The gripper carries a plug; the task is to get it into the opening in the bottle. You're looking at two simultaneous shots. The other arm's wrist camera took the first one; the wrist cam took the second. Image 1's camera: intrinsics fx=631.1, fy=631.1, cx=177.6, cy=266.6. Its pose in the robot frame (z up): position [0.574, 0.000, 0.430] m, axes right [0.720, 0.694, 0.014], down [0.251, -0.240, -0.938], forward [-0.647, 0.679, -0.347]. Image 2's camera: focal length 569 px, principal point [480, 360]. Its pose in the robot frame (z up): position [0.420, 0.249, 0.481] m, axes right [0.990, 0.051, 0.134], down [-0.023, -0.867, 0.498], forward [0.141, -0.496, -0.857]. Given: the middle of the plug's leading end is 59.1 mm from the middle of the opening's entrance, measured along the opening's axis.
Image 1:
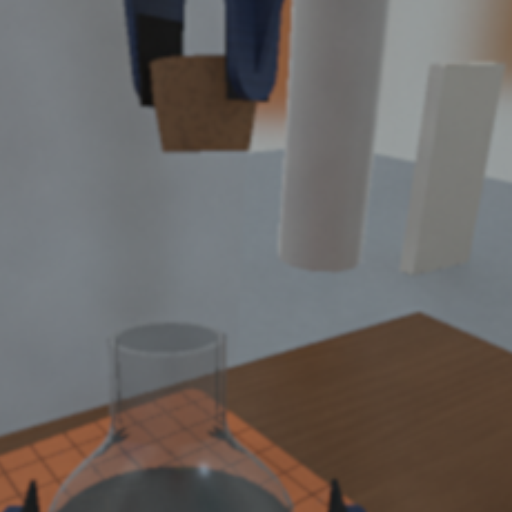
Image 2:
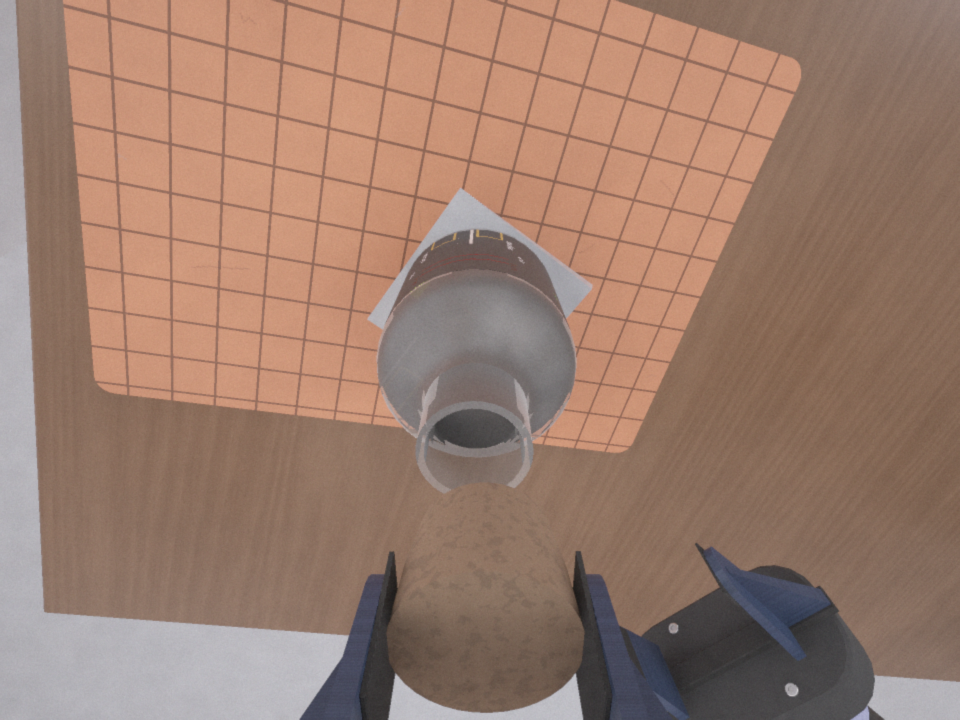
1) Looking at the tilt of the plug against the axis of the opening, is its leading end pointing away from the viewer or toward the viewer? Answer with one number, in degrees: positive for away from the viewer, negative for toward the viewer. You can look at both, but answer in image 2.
0
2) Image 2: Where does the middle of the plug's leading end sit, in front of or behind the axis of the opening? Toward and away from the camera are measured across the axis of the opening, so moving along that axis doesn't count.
in front
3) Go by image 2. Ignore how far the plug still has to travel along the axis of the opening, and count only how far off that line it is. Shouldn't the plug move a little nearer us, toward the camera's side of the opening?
No
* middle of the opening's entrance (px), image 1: [166, 336]
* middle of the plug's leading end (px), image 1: [206, 151]
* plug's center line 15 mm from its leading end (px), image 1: [205, 104]
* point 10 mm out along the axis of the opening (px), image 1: [165, 307]
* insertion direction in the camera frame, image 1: [0.02, 0.98, 0.18]
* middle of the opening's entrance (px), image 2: [474, 453]
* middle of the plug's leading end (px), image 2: [484, 536]
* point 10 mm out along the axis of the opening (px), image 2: [473, 471]
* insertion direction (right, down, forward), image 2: [0.00, -0.41, 0.91]
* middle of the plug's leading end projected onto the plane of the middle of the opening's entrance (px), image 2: [484, 405]
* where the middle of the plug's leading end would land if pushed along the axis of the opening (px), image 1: [208, 326]
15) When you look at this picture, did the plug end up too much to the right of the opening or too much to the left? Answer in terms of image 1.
right
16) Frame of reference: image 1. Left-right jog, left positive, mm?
14 mm
